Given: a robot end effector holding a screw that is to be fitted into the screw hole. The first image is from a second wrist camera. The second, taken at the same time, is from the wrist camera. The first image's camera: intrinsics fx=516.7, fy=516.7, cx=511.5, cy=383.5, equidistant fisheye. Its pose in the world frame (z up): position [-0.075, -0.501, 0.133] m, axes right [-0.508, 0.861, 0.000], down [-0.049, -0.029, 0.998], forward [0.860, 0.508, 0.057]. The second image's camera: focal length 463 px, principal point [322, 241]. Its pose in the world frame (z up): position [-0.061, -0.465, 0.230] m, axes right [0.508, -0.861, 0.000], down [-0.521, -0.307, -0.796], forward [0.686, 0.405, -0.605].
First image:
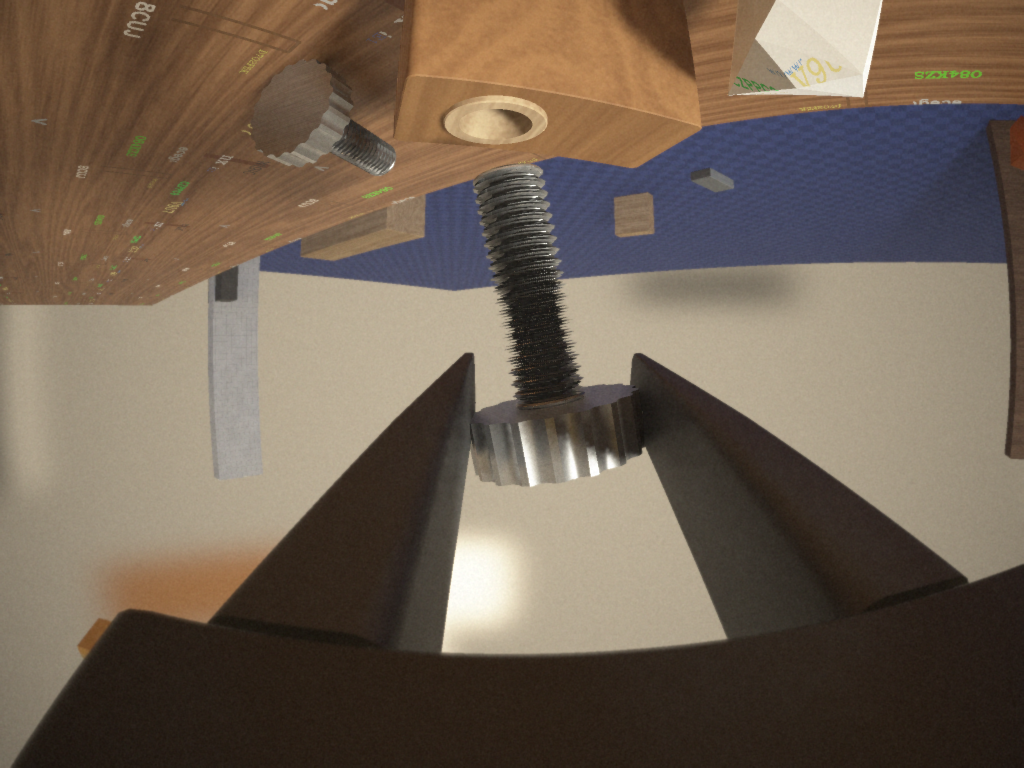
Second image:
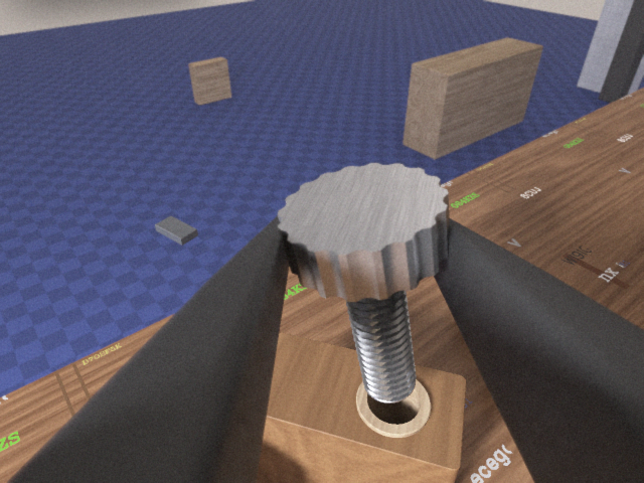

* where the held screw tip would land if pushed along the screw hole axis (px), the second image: [386, 408]
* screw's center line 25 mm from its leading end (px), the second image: [382, 336]
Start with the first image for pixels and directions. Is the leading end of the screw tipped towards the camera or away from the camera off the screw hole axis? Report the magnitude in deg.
2° towards
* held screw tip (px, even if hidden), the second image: [390, 382]
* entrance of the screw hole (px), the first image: [495, 125]
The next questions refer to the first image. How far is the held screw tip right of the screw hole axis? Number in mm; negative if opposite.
3.3
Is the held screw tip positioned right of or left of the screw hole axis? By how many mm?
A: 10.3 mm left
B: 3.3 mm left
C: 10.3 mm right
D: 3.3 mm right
D
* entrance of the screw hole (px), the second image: [393, 400]
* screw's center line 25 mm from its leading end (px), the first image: [524, 261]
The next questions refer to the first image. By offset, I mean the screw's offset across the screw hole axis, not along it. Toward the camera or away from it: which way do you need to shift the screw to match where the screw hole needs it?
Away
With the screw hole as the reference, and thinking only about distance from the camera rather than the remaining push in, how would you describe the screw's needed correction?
Further from the camera
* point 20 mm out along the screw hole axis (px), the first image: [494, 188]
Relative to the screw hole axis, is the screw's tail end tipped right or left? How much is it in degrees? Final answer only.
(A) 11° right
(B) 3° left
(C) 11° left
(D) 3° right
A
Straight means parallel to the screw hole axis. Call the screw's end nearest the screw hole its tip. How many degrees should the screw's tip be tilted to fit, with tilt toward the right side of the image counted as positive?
11°
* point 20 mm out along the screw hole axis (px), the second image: [398, 369]
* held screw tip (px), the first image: [506, 175]
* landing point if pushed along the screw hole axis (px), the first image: [507, 119]
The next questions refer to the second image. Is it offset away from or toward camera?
Toward
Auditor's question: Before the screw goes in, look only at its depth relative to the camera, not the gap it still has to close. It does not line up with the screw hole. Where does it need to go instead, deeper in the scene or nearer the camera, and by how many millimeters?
Deeper in the scene, 4.6 mm
